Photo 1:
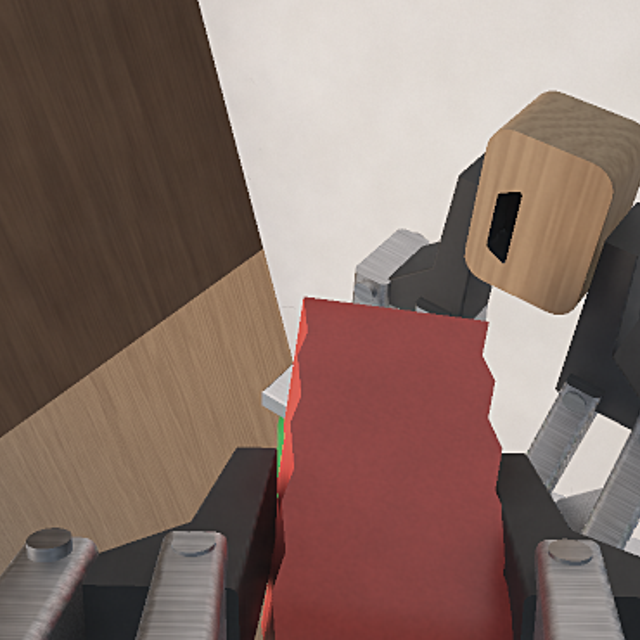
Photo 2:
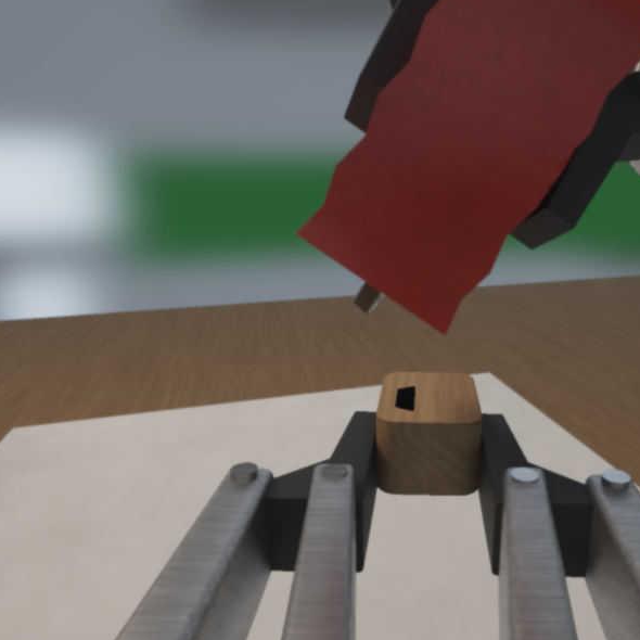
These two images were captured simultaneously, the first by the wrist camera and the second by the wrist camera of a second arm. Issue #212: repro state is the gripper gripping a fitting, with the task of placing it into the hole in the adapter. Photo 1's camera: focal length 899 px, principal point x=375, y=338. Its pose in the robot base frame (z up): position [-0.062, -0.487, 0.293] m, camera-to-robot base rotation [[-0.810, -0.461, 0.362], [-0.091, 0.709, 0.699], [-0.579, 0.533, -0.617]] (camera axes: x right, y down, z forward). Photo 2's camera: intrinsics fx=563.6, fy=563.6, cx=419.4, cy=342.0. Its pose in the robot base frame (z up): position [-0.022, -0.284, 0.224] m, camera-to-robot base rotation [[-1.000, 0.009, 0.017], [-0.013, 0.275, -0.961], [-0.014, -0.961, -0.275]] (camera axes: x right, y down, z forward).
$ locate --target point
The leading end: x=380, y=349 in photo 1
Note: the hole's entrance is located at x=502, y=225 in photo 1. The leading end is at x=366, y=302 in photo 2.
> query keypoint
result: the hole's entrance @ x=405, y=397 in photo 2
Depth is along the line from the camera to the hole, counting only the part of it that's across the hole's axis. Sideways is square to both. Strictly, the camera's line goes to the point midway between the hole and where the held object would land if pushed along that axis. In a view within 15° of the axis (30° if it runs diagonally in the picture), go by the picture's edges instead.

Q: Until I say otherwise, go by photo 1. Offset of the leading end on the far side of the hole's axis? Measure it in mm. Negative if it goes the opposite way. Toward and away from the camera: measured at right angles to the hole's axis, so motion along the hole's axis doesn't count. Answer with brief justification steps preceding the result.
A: Photo 1: leading end at x=380, y=349, hole at x=502, y=225
Photo 2: leading end at x=366, y=302, hole at x=405, y=397
Let g be the gap along the axis, d the offset away from photo 1's camera, and s the offset downward in photo 1
s ≈ 0.2 mm
In photo 1 it looks 27.7 mm out along the axis: 0.65 g + 0.76 d = 27.7
In photo 2 it looks 17.2 mm out along the axis: 0.93 g - 0.33 d - 0.17 s = 17.2
Solving: g = 24.1 mm, d = 15.8 mm
Final answer: 15.8

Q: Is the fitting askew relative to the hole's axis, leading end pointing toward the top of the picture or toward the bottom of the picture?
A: Up

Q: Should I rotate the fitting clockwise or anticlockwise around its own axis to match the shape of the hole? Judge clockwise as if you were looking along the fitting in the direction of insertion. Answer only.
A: Anticlockwise

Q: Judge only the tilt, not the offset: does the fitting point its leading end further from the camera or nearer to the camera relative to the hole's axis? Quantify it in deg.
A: 15° further
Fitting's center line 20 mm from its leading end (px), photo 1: x=378, y=447
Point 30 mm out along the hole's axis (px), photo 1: x=405, y=322
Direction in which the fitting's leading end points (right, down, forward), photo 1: [0.02, -0.71, 0.70]
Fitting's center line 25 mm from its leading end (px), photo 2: x=445, y=182
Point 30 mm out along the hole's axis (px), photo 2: x=406, y=259
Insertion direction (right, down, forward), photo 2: [-0.01, 0.96, 0.27]
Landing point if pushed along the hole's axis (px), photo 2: x=367, y=424
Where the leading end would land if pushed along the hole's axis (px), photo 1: x=454, y=274

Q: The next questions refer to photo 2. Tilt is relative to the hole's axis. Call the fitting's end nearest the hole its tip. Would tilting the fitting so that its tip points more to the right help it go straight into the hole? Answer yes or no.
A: yes

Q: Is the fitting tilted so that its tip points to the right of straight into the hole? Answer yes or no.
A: no

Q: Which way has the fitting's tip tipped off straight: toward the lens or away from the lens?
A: Away from the lens, by 4°.

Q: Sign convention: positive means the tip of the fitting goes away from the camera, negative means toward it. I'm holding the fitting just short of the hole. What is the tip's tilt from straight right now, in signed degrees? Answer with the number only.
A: 4

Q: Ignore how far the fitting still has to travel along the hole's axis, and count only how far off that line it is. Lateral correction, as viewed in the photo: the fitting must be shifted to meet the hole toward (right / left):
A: Right

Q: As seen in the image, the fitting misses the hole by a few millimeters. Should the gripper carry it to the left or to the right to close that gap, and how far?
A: To the right, 7.7 mm
